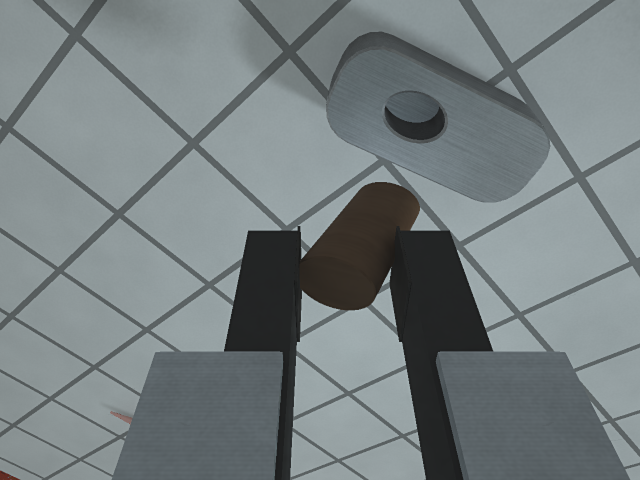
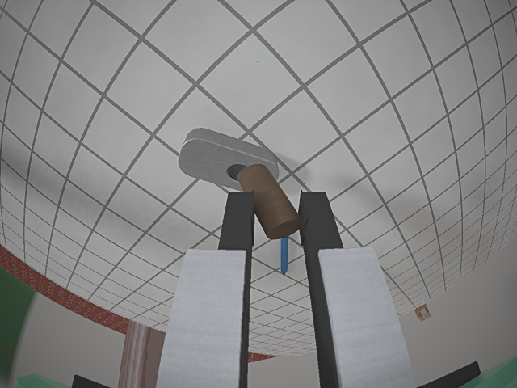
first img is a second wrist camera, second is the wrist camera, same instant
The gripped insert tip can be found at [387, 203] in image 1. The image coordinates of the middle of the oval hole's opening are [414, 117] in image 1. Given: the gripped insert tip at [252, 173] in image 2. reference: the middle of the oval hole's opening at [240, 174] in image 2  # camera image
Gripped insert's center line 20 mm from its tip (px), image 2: [265, 195]

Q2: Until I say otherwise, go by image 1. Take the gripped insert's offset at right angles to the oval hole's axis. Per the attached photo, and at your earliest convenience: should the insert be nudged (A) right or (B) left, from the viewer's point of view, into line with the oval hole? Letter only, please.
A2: A
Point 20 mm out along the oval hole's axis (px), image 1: [420, 144]
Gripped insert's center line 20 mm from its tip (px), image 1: [367, 233]
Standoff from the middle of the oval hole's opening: 25.3 mm

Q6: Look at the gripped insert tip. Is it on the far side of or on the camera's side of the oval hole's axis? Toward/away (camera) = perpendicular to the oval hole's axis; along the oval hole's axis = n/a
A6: Far side

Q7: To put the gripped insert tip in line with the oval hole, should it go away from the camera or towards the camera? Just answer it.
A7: Towards

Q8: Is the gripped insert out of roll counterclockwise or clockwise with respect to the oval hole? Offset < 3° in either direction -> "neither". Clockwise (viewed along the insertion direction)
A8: Counterclockwise

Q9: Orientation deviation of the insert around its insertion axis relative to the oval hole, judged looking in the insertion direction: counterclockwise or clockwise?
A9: counterclockwise
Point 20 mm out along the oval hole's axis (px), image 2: [240, 190]
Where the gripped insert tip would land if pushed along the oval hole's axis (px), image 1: [385, 164]

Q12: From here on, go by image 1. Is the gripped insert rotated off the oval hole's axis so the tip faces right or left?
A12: Right

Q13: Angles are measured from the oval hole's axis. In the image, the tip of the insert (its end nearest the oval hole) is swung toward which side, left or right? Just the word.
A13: right

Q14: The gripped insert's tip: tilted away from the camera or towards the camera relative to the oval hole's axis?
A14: Away

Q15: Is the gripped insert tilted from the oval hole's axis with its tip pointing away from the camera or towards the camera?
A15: Away
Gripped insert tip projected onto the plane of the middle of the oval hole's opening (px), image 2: [251, 153]
